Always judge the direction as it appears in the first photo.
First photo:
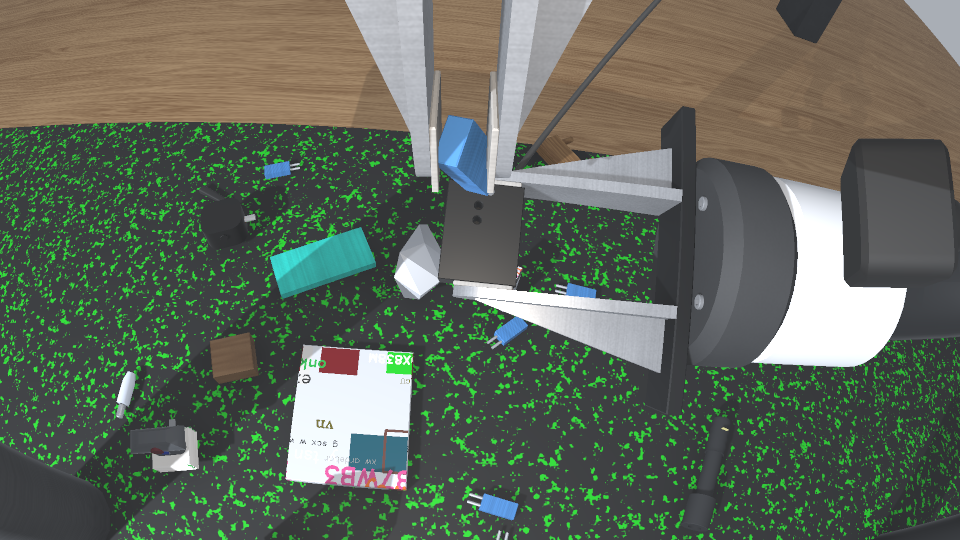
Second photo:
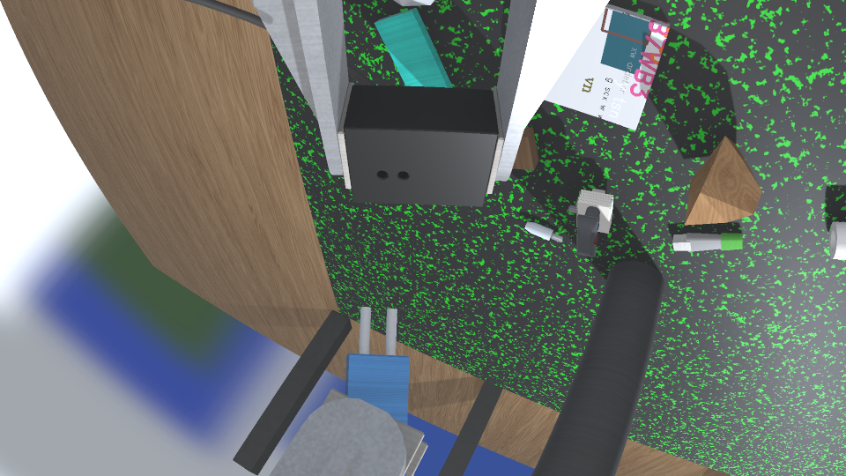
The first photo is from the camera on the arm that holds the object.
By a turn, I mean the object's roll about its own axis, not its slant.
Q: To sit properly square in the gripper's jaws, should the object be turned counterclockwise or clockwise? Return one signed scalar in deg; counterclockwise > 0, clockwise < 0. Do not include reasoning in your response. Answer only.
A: 18.4

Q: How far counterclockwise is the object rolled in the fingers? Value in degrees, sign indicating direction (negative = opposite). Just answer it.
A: -18.4
